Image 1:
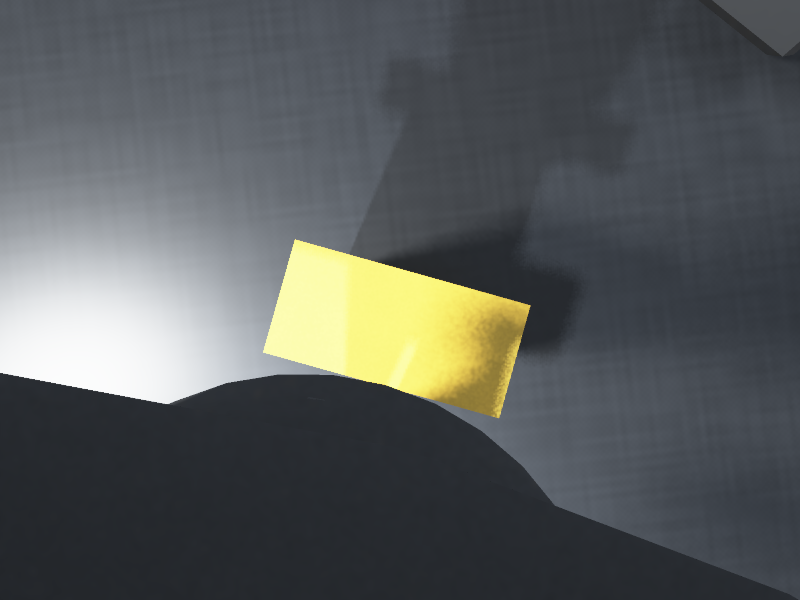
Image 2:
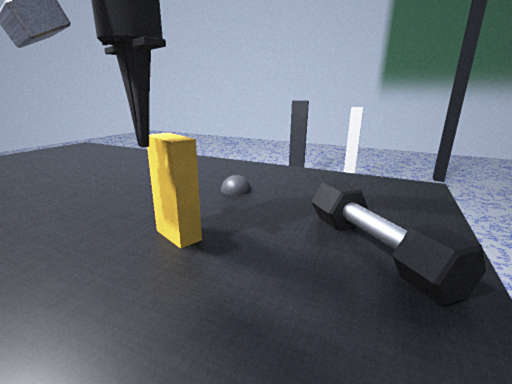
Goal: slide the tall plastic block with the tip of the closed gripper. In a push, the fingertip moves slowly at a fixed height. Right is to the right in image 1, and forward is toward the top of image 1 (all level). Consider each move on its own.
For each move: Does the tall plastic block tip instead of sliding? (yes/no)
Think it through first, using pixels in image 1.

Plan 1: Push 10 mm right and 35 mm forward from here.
Center of mass: [397, 322]
Path: [365, 442] to [403, 305]
The push is 116 mm up, and the edge of the base is 14 mm past the center of mass.
Tipping takes table friction over about 0.1, and most tables have more.
Answer: yes

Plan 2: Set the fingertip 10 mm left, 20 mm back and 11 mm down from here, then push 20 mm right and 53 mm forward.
Center of mass: [397, 322]
Path: [330, 507] to [404, 315]
The push is 105 mm up, and the edge of the base is 14 mm past the center of mass.
Tipping takes table friction over about 0.1, and most tables have more.
Answer: yes
